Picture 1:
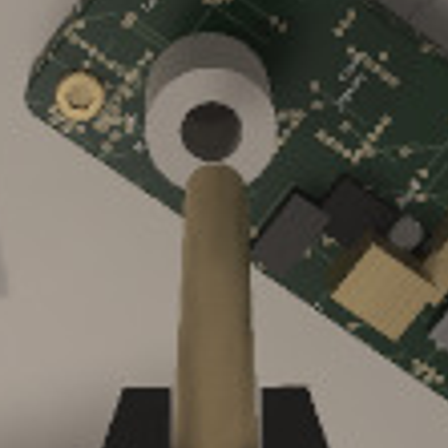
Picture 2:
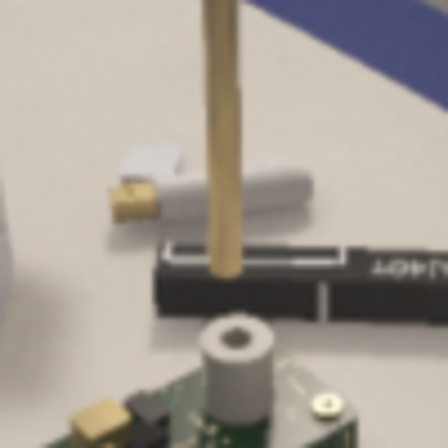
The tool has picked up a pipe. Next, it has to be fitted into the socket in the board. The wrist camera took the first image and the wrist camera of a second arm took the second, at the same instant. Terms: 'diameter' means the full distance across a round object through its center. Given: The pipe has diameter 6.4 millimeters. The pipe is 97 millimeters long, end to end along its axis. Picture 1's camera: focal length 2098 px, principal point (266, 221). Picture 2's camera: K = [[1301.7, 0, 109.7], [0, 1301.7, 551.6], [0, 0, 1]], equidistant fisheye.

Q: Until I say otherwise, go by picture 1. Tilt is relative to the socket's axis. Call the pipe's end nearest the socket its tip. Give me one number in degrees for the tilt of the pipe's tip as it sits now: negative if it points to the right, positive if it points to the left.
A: -2°
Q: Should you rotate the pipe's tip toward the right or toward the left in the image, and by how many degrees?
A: Toward the left, 2°
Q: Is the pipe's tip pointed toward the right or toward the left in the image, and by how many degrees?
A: Toward the right, 2°
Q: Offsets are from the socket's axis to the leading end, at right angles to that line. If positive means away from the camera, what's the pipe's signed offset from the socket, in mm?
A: +1.6 mm
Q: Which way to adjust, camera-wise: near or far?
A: Near.
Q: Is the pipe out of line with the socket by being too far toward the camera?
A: No
